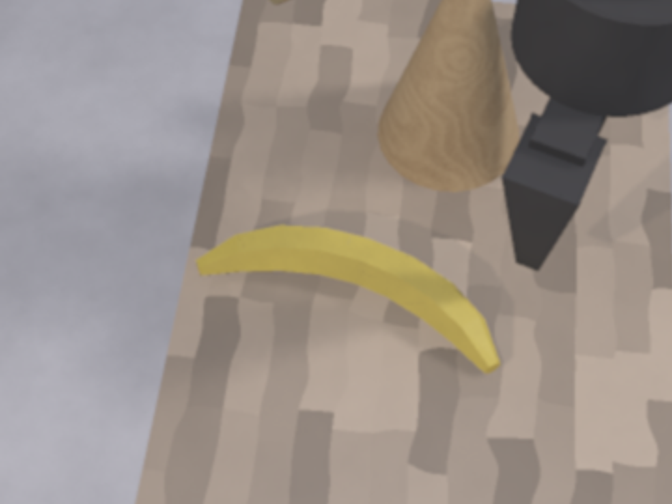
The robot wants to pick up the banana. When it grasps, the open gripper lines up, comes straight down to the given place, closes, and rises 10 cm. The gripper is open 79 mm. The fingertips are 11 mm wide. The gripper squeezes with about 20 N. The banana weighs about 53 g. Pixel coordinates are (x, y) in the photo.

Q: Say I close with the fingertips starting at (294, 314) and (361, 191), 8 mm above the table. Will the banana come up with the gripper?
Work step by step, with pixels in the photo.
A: Way in: clear.
The fingers overlap it by 15 mm from their tips.
Width at the pads: 28 mm
Once gripped, the pads press on it about 10° from head-on.
Weight: about 53 g
Center of mass: (358, 273), 20 mm horizontally from the middle of where it's gripped
The pads can hold that.
Answer: Yes.
